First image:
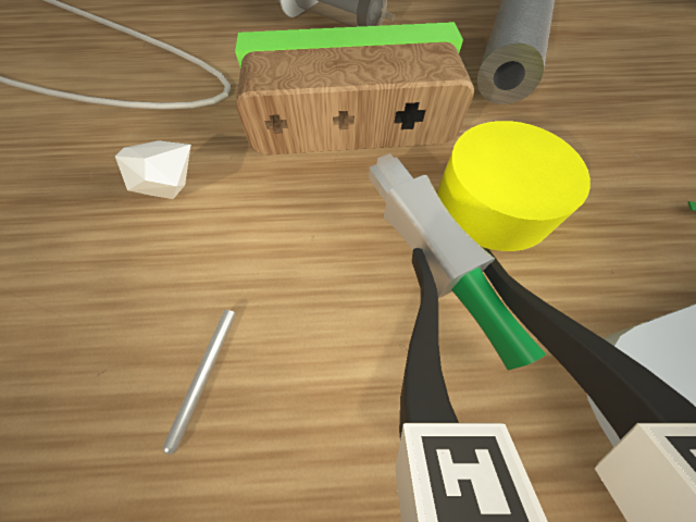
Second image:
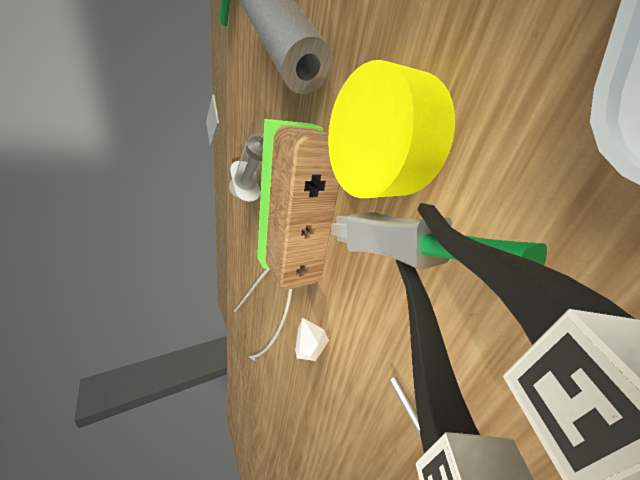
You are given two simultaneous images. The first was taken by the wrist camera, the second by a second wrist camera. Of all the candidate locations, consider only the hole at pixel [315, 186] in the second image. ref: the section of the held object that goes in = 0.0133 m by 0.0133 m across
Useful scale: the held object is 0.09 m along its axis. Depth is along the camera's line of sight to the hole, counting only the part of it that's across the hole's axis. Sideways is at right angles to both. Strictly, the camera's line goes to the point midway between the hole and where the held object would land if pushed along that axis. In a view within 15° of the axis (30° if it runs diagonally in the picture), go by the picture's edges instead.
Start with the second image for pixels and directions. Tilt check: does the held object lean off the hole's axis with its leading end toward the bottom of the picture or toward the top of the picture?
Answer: Down

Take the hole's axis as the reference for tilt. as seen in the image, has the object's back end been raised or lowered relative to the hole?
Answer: it's been raised.

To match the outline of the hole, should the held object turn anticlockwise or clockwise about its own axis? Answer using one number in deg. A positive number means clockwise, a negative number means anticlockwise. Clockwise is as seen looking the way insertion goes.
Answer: 0

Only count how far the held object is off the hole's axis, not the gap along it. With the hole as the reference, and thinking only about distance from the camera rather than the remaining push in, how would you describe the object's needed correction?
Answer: Closer to the camera

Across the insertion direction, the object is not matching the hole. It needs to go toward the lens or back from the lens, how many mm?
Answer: Toward the lens, 13 mm.

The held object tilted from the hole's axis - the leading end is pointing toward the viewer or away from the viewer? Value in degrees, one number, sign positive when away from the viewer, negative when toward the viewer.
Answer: 12

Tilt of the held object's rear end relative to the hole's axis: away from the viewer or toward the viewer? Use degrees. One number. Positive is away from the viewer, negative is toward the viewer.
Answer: -12

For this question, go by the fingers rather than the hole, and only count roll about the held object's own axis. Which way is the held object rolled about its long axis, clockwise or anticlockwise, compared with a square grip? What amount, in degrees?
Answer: 0 degrees
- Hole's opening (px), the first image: (409, 116)
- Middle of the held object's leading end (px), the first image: (381, 166)
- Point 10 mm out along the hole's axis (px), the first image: (413, 131)
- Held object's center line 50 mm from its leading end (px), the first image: (450, 259)
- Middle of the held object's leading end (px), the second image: (340, 227)
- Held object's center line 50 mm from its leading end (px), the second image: (415, 239)
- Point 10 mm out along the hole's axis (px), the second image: (323, 192)
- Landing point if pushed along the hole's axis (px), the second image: (319, 210)
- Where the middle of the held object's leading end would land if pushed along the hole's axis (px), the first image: (374, 128)

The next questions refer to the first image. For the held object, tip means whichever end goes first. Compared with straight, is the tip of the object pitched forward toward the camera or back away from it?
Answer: The tip is pitched forward toward the camera.

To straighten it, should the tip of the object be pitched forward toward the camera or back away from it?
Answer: The tip should be pitched back away from the camera.
